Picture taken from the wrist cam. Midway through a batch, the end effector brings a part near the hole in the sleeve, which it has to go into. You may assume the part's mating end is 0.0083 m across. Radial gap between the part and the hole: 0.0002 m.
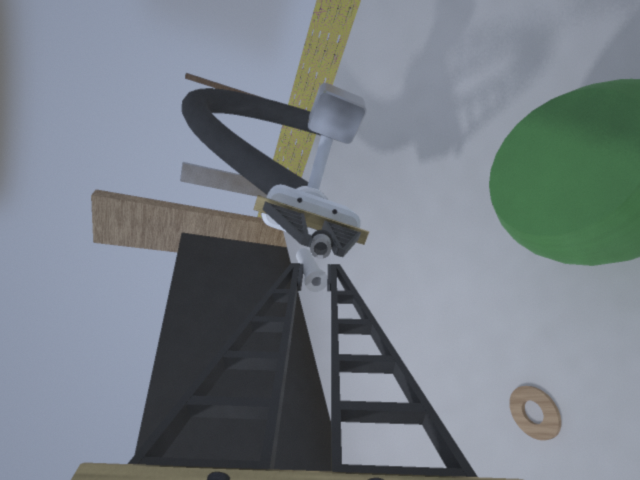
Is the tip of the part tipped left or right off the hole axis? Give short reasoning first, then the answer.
Tip at x=303, y=255
30 mm back along its center line: x=316, y=280
If it were straight, that would be at x=298, y=271
The difference has a component of 17.5 px right
At about 2.14 px/mm, that's 17.5 / 2.14 = 8.2 mm
Its back end leans asin(8.2 / 30) = 16° that way, so its tip points left
Answer: Left
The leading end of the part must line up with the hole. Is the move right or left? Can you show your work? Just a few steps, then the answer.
Tip at x=303, y=255, hole at x=320, y=248
Gap along the axis ≈ 17.0 mm
Pushed straight in, it lands at x=305, y=248
Its miss has a component of 15.2 px left
Scale that way ≈ 1.63 px/mm
Offset = 15.2 / 1.63 = 9.3 mm
Answer: Right
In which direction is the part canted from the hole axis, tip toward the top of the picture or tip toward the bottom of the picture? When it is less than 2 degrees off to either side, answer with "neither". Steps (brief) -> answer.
Tip at x=303, y=255
30 mm back along its center line: x=316, y=280
If it were straight, that would be at x=298, y=271
The difference has a component of 9.7 px toward the bottom of the picture
At about 2.05 px/mm, that's 9.7 / 2.05 = 4.7 mm
Its back end leans asin(4.7 / 30) = 9° that way, so its tip points toward the top of the picture
Answer: Up
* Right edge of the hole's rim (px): x=327, y=248
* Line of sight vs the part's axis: 26 degrees
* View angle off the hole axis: 14 degrees
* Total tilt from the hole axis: 18 degrees
